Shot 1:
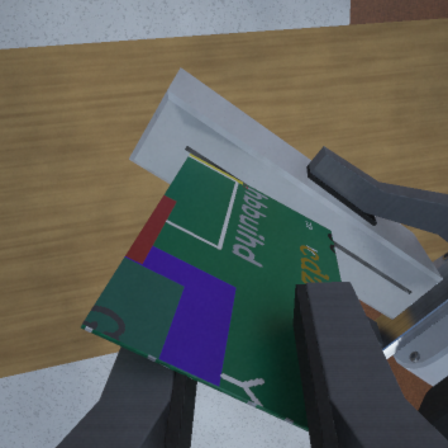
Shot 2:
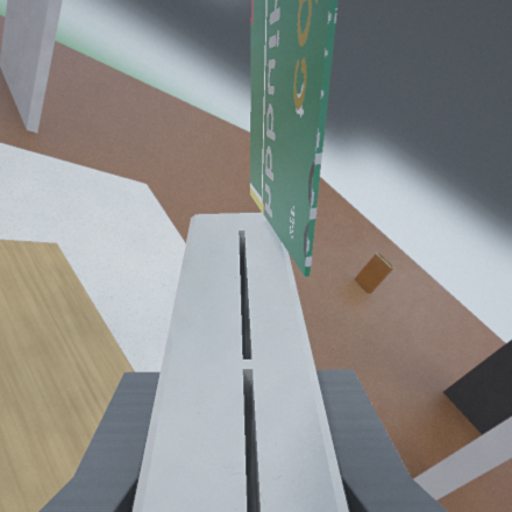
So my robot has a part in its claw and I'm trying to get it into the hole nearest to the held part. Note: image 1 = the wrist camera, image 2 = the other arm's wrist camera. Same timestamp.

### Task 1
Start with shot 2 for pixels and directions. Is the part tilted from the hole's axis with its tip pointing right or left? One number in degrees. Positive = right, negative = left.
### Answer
0

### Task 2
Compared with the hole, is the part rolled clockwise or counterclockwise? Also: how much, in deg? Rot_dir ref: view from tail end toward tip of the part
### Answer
7 deg counterclockwise

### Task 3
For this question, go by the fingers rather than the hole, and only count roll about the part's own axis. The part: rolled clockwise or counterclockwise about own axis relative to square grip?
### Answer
clockwise

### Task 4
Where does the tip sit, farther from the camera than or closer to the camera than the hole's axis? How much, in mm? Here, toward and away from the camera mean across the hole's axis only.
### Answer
0.0 mm

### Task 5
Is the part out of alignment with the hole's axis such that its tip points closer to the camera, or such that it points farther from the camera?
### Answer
closer

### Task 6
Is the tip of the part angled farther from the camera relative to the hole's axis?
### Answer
no
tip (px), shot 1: [262, 193]
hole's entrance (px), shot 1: [250, 189]
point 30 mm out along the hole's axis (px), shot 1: [252, 231]
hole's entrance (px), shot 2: [243, 280]
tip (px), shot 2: [271, 224]
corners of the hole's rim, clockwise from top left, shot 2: [238, 231], [244, 231], [252, 357], [242, 357]
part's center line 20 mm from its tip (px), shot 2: [276, 113]
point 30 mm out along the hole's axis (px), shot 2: [244, 138]
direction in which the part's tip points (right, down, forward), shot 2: [0.04, 0.82, 0.57]
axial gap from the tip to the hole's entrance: 13.5 mm
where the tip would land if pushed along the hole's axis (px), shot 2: [268, 280]
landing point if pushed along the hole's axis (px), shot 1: [260, 177]

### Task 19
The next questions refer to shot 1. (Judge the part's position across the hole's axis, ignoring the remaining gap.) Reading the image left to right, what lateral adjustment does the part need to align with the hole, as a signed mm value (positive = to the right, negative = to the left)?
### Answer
-4.0 mm

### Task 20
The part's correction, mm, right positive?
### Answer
-4.0 mm
